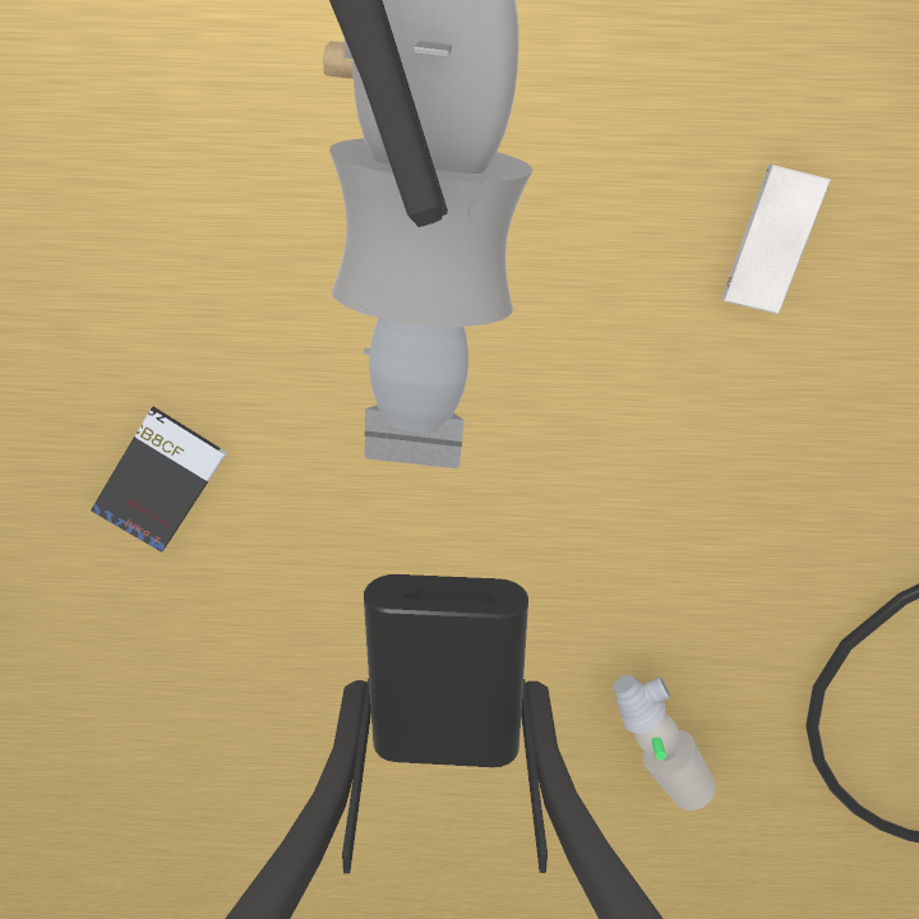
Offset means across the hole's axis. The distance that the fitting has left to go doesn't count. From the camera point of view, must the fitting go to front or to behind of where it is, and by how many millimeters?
To front, 10.1 mm
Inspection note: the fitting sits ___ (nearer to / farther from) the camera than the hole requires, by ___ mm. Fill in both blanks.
Farther from, 10.1 mm
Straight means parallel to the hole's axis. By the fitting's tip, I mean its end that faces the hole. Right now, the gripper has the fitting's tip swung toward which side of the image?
Left
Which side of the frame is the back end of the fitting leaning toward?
Right
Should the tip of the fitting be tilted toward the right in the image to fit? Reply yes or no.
yes
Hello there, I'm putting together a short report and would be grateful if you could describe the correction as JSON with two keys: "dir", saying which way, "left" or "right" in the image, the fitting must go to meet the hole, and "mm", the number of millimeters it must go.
{"dir": "right", "mm": 6.6}
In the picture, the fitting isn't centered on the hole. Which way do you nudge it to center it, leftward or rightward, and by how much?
Rightward, 6.6 mm
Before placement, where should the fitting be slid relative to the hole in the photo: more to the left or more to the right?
It should be slid more to the right.
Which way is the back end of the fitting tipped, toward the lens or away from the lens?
Toward the lens
